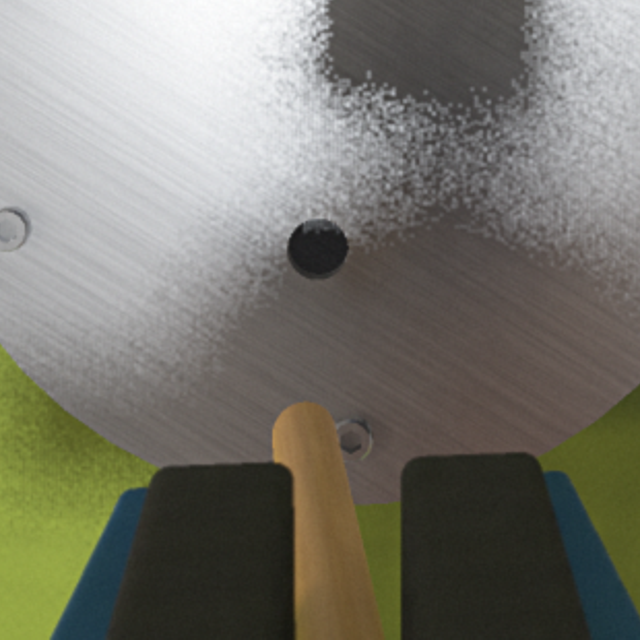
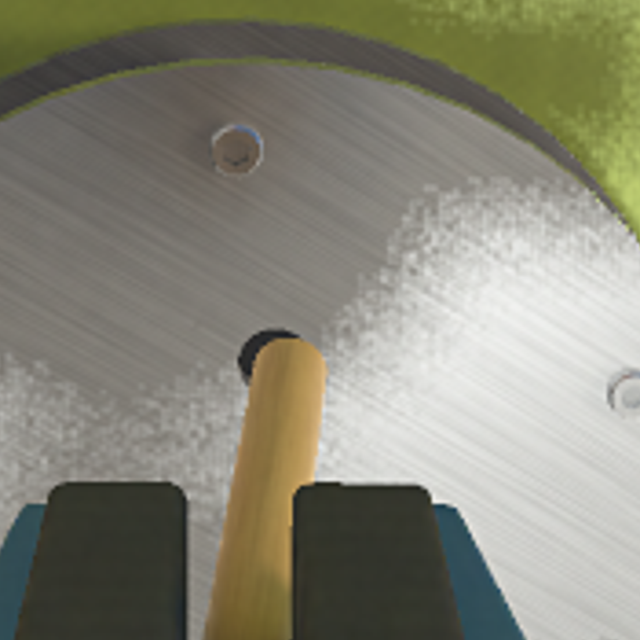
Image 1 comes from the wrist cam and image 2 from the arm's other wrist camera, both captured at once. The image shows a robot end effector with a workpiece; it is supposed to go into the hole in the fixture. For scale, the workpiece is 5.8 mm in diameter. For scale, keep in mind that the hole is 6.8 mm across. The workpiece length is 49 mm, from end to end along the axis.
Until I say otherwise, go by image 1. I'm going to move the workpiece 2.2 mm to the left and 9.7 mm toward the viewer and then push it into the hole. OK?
No. Tilt the workpiece's tail end 7° to the left and 5° away from the viewer, pivoting on its tip. Then make that move, and push it straight in.

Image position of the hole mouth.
(317, 249)

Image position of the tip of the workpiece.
(304, 434)

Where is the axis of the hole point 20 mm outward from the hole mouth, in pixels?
(304, 308)

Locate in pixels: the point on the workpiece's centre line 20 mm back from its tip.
(319, 532)

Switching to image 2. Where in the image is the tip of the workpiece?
(290, 370)

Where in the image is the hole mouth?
(274, 363)

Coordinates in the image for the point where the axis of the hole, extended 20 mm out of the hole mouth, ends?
(288, 460)

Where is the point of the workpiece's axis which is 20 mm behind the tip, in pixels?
(269, 502)

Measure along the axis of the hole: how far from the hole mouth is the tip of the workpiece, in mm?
24.3 mm

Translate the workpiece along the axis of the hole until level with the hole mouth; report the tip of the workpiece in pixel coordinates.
(273, 261)

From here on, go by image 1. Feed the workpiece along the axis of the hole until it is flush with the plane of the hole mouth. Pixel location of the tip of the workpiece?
(320, 339)

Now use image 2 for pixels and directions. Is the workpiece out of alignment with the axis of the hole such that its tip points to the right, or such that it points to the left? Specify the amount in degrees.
8° right

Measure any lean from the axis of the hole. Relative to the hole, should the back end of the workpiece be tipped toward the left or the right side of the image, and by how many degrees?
Toward the right side, 8 degrees
